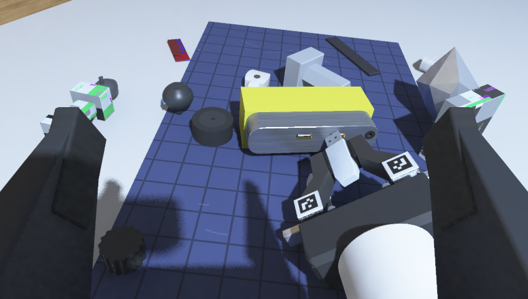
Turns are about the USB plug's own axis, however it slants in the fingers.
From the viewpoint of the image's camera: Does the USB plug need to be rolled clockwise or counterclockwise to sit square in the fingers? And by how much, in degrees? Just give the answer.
clockwise, 14 degrees
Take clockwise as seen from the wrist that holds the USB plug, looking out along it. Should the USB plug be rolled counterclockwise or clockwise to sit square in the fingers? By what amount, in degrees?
clockwise, 14 degrees
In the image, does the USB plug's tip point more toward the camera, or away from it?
away
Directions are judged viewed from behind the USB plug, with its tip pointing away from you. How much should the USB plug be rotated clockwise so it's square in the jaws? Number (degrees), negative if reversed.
14
